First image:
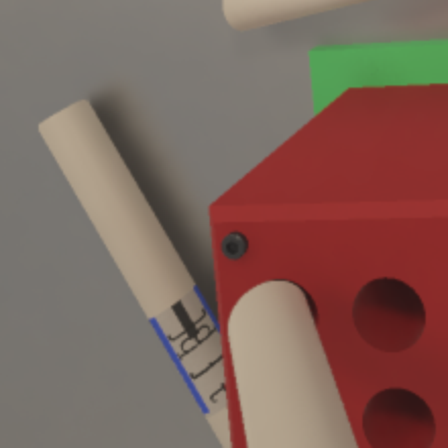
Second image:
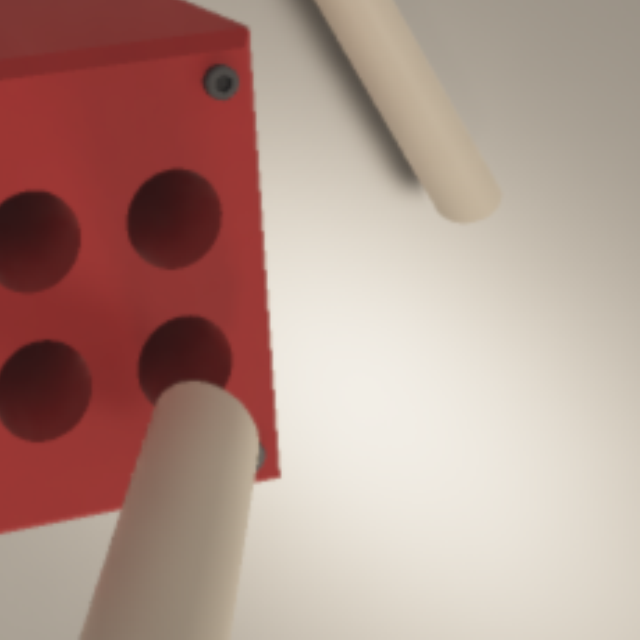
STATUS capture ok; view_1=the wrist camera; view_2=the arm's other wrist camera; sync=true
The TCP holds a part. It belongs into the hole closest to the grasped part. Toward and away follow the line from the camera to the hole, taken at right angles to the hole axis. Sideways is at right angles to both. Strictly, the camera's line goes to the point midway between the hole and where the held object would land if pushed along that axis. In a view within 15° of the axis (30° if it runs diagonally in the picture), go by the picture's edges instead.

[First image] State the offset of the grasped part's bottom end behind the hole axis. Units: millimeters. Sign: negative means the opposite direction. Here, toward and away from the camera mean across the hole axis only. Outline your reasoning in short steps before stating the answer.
The first image: tip at x=267, y=315, hole at x=282, y=315
The second image: tip at x=205, y=428, hole at x=185, y=365
Let g be the gap along the axis, d the offset away from the first image's camera, and s the offset to the right in the first image
s ≈ -1.9 mm
In the first image it looks 1.3 mm out along the axis: 0.63 g + 0.77 d + 0.01 s = 1.3
In the second image it looks -3.2 mm across the axis (right is positive): 0.99 d - 0.17 s = -3.2
Solving: g = 6.4 mm, d = -3.6 mm
=> -3.6

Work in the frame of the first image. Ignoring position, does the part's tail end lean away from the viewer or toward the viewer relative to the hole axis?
Toward

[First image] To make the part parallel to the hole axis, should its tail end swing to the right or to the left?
Left
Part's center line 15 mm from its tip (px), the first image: x=282, y=372
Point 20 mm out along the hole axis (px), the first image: x=216, y=401
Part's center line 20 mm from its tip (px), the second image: x=180, y=534
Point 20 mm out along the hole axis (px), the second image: x=277, y=464
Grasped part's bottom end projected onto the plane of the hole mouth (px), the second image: x=179, y=398
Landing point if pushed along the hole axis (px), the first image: x=286, y=292
